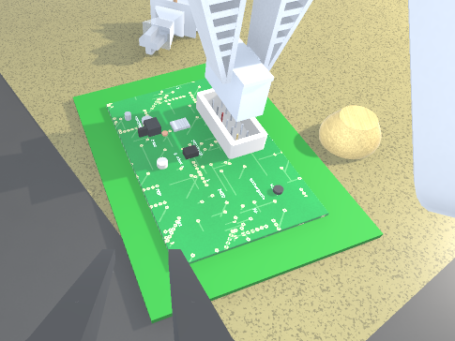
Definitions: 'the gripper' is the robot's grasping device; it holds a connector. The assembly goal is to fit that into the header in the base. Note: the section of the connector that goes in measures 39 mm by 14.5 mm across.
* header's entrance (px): [230, 112]
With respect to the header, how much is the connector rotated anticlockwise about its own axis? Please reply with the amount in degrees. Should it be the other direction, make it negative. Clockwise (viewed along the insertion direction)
-1
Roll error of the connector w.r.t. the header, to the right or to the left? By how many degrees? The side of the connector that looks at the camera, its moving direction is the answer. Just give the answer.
left, 1°
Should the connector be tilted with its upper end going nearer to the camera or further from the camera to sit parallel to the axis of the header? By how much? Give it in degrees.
0°
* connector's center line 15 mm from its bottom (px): [236, 70]
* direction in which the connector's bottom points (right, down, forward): [0.04, 0.58, 0.82]
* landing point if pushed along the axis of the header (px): [229, 109]
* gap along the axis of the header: 10.0 mm
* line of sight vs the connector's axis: 52°
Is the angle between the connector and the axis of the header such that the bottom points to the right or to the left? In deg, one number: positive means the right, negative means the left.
0
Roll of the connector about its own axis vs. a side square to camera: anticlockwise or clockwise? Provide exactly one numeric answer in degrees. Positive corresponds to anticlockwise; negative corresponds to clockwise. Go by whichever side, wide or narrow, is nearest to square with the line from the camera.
+32
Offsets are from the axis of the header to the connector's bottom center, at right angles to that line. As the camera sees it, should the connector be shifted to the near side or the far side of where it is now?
the near side
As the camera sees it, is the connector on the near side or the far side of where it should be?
the far side
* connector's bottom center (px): [232, 95]
